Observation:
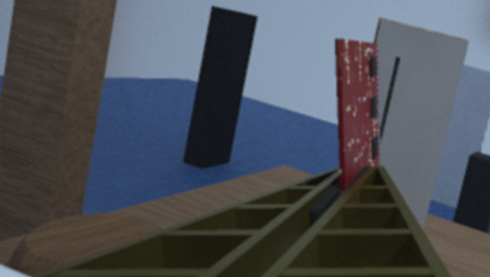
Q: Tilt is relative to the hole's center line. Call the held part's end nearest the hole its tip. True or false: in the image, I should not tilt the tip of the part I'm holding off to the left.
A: False
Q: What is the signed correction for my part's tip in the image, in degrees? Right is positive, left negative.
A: -10°
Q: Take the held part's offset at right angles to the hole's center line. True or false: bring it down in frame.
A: True
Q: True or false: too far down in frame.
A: False
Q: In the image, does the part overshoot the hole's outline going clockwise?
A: No.
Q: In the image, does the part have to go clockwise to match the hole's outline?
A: Yes.
